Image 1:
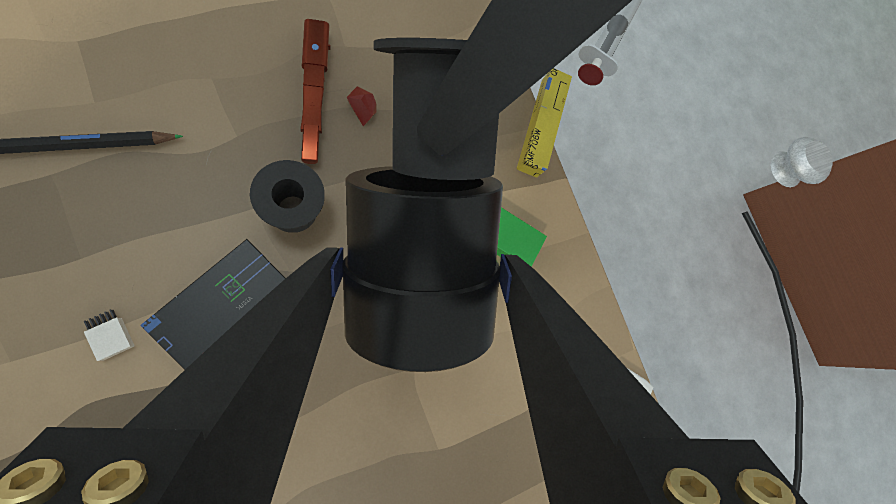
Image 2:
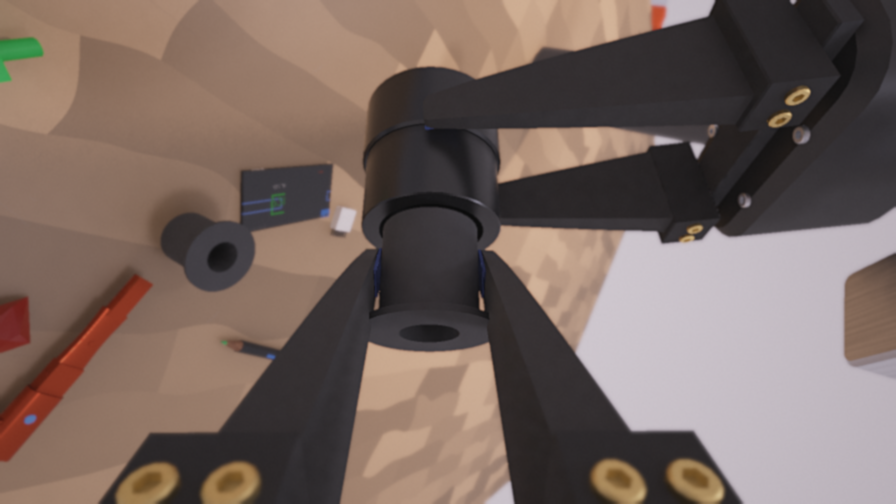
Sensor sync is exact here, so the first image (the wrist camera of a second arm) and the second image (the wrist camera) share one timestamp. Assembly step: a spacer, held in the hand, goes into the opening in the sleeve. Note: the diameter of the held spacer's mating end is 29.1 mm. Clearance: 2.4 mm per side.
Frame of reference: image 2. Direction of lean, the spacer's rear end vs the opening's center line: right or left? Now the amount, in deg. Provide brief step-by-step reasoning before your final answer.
Leading end at (430, 232)
30 mm back along its center line: (429, 325)
If it were straight, that would be at (429, 325)
The difference has a component of 0.0 px left
At about 3.55 px/mm, that's 0.0 / 3.55 = 0.0 mm
Its rear end leans asin(0.0 / 30) = 0° that way
Final answer: 0 deg
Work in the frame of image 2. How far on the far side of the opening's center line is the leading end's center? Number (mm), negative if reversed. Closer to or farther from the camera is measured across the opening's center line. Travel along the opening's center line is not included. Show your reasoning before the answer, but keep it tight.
Image 2: leading end at (430, 232), opening at (431, 232)
Image 1: leading end at (443, 169), opening at (425, 179)
Let g be the gap along the axis, d the offset away from image 2's camera, and s the offset to the right in image 2
s ≈ -0.3 mm
In image 2 it looks 0.0 mm out along the axis: 0.87 g + 0.49 d = 0.0
In image 1 it looks 5.1 mm across the axis (right is positive): -0.99 d - 0.13 s = 5.1
Solving: g = 2.9 mm, d = -5.1 mm
Final answer: -5.1
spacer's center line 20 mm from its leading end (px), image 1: (446, 96)
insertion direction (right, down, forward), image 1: [-0.05, 0.94, 0.34]
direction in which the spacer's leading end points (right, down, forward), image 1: [-0.05, 0.94, 0.34]
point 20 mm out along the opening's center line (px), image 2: (430, 289)
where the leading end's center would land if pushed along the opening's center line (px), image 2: (430, 224)
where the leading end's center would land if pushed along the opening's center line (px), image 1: (442, 179)
